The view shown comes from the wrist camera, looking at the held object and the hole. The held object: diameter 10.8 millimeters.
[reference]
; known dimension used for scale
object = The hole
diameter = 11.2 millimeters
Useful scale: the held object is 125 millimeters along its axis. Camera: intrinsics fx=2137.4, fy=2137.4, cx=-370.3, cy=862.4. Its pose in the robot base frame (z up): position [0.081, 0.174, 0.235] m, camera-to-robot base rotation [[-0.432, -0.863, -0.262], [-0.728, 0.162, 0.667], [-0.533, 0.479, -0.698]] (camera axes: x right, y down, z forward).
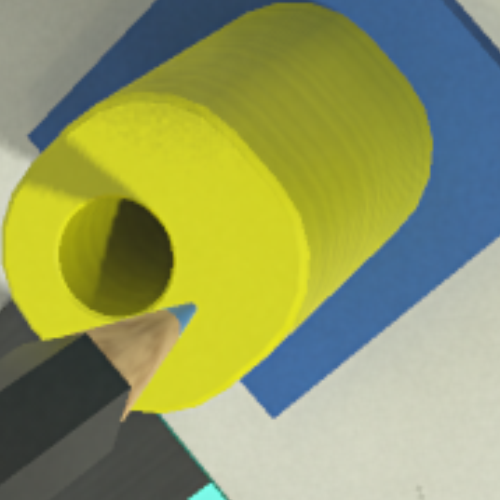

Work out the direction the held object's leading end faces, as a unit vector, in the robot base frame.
[-0.03, -0.02, -1.00]

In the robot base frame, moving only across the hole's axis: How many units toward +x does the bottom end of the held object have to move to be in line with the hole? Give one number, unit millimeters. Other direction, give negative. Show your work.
Move to the right ≈ -12.3 mm, along [-0.51, -0.86, 0.00]
Move toward the bottom of the picture ≈ 1.9 mm, along [-0.86, 0.51, 0.00]
x: -12.3 × -0.51 + 1.9 × -0.86 = 4.6 mm
Answer: 4.6

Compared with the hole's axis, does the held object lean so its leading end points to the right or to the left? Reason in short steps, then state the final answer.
Leading end at (190, 308)
30 mm back along its center line: (42, 415)
If it were straight, that would be at (52, 425)
The difference has a component of 11.9 px to the left
At about 12.55 px/mm, that's 11.9 / 12.55 = 0.9 mm
Its back end leans asin(0.9 / 30) = 2° that way, so its leading end points to the right
Answer: Right

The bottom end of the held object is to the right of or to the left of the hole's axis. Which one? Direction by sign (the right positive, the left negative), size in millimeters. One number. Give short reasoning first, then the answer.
Leading end at (190, 308), hole at (113, 258)
Gap along the axis ≈ 14.0 mm
Pushed straight in, it lands at (244, 262)
Its miss has a component of 130.4 px to the right
Scale that way ≈ 10.6 px/mm
Offset = 130.4 / 10.6 = 12.3 mm
Answer: 12.3

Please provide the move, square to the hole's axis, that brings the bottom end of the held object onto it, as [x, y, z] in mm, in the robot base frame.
[4.7, 11.6, 0.0]

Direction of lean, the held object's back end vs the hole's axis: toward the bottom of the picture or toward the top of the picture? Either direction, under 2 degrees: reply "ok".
ok

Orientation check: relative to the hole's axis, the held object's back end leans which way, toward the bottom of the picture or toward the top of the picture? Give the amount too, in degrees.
Up, 1 degree
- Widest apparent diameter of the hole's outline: 121 px
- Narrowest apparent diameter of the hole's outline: 113 px
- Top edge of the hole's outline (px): (121, 198)
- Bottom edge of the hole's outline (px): (106, 317)
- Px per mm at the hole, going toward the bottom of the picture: 10.6
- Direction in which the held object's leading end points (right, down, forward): [0.56, -0.45, 0.70]
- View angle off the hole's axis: 26 degrees
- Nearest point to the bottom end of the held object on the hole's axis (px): (54, 303)
